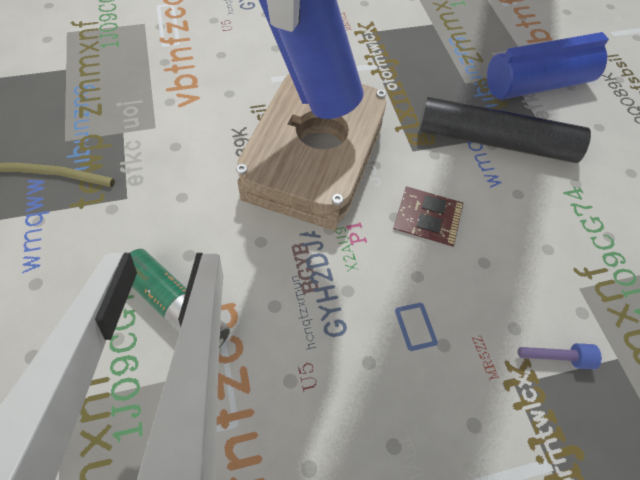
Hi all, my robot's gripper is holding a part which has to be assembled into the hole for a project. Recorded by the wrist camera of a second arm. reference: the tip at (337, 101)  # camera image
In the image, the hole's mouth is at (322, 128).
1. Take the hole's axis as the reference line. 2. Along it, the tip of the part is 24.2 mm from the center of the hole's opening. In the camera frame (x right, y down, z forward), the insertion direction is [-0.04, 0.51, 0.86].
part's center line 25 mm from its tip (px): (323, 62)
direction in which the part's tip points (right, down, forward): [0.30, 0.57, 0.76]
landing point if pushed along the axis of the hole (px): (334, 132)
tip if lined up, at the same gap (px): (324, 97)
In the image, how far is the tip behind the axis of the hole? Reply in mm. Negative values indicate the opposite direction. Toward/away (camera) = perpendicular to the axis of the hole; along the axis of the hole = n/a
-1.7
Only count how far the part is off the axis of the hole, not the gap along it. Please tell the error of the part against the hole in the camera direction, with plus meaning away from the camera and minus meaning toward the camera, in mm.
-1.7 mm
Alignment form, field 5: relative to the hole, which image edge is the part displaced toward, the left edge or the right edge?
Right edge
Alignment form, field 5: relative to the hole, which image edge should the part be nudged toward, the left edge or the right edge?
Left edge
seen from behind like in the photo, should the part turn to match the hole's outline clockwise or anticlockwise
anticlockwise
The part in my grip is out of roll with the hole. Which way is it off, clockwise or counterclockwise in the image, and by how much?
Clockwise, by 2.0°.
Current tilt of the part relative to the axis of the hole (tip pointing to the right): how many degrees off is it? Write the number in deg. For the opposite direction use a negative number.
+20.5
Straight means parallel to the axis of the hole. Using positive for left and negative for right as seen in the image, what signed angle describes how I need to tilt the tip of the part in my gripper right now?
20.5°
